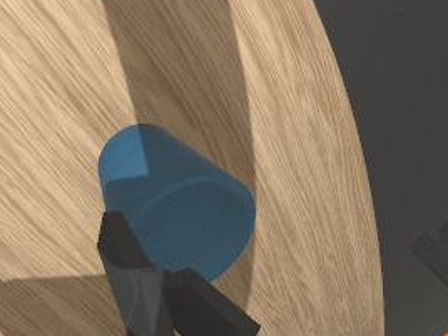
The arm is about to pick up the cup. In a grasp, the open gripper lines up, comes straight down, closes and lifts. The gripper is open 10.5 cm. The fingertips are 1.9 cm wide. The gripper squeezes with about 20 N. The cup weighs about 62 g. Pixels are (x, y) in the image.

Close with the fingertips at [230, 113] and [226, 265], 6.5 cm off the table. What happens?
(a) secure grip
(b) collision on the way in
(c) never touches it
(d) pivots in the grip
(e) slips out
e
